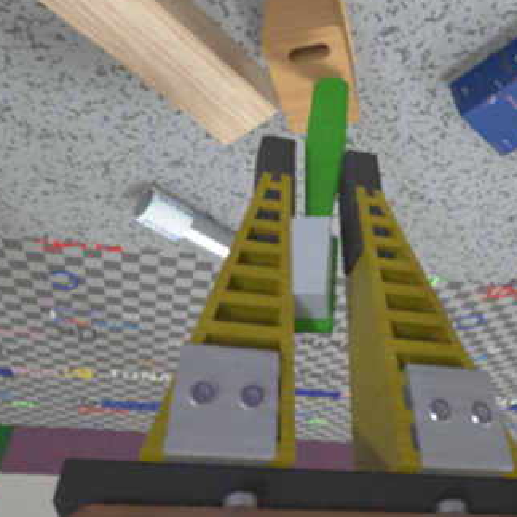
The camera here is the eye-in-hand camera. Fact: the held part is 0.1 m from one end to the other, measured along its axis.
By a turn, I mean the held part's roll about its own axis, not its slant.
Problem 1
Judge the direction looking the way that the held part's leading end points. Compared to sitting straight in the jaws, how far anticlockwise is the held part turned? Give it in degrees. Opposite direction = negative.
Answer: 20
